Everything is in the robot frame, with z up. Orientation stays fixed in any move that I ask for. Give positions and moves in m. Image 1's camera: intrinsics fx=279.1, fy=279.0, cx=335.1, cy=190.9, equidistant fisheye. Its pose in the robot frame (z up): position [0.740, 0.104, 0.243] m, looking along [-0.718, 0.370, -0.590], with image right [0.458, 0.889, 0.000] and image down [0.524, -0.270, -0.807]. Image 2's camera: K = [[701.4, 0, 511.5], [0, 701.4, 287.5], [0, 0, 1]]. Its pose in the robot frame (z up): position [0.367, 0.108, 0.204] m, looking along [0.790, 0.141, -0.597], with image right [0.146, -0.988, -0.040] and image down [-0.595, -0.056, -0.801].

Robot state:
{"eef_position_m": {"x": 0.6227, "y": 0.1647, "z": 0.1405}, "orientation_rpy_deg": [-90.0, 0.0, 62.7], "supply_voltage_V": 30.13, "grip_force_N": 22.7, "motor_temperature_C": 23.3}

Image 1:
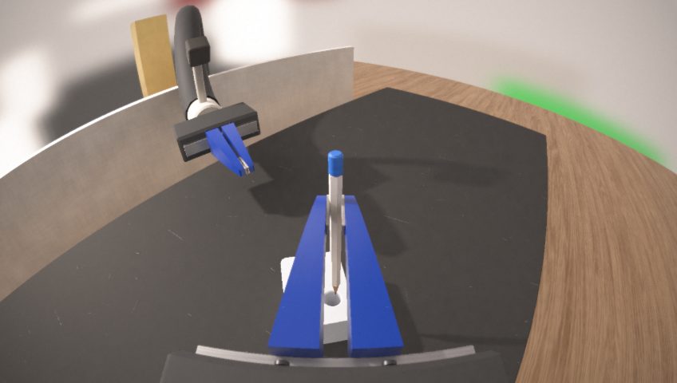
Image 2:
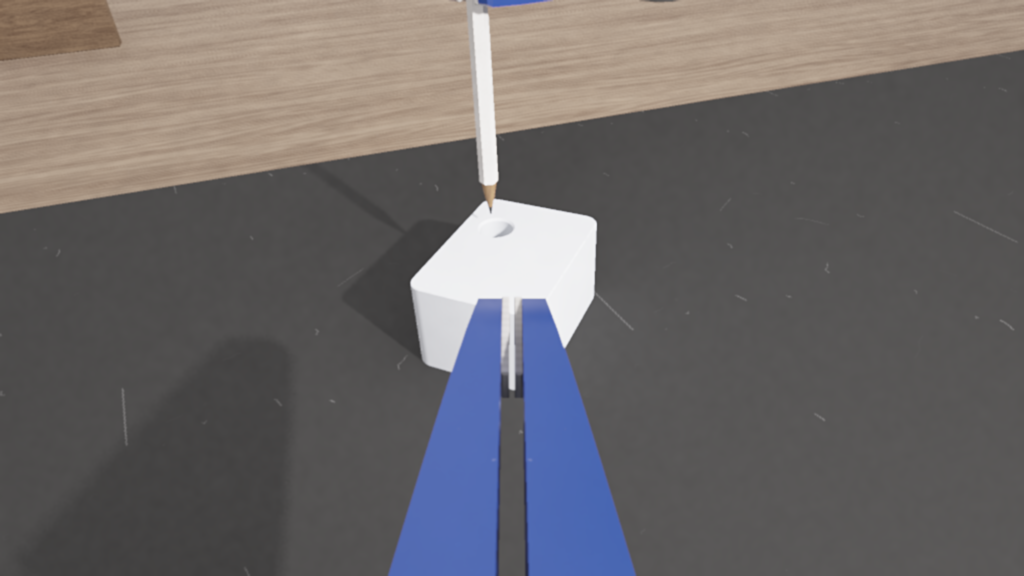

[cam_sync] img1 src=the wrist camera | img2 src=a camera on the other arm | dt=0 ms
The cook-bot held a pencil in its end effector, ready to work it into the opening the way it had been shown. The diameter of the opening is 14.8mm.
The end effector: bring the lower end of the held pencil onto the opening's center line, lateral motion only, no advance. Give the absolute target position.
{"x": 0.6217, "y": 0.1625, "z": 0.1405}
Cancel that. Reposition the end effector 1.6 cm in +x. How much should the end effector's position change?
{"x": 0.0160, "y": 0.0000, "z": 0.0000}
